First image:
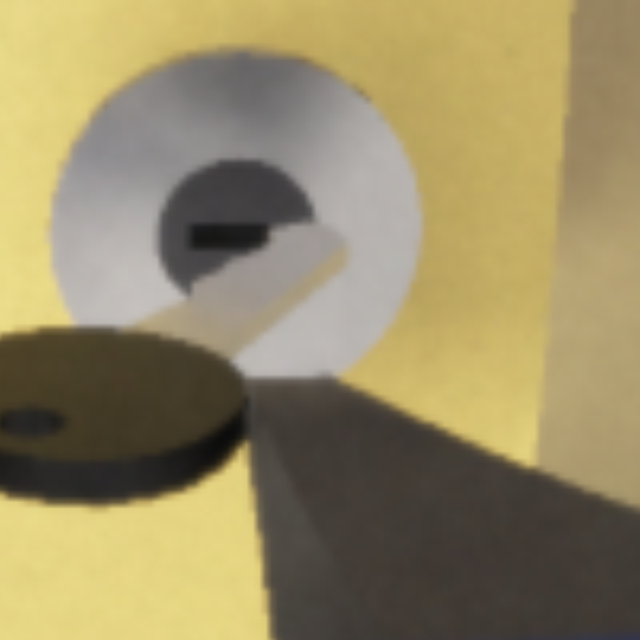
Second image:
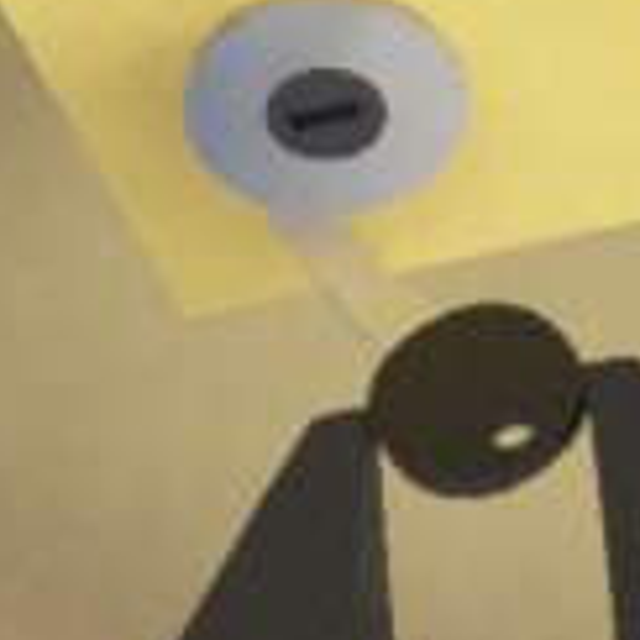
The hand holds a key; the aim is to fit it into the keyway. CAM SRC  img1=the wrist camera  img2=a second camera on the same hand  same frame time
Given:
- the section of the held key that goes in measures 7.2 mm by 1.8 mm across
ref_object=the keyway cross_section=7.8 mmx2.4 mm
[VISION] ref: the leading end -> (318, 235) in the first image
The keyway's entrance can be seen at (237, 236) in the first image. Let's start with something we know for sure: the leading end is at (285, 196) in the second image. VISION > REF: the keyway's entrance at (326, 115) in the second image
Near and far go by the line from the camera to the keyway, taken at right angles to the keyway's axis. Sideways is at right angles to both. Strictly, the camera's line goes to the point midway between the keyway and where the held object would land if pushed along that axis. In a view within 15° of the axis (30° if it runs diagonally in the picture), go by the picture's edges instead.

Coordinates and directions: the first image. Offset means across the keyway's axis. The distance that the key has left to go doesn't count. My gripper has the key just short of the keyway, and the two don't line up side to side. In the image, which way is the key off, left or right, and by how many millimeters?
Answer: Right, 6.1 mm
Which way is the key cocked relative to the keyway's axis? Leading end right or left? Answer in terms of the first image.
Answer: right
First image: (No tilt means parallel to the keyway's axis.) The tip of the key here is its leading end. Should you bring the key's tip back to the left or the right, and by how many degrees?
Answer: The left, 28.0°
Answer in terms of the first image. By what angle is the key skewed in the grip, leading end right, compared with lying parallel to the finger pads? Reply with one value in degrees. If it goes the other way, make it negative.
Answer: 29.9
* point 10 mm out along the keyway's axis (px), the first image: (248, 277)
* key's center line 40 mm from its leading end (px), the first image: (49, 432)
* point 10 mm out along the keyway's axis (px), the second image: (327, 178)
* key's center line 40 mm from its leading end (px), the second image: (501, 423)
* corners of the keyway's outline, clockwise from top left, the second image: (288, 116), (357, 99), (363, 115), (295, 131)
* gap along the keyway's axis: 8.2 mm
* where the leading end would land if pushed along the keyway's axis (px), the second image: (286, 145)
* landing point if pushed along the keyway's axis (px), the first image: (304, 204)
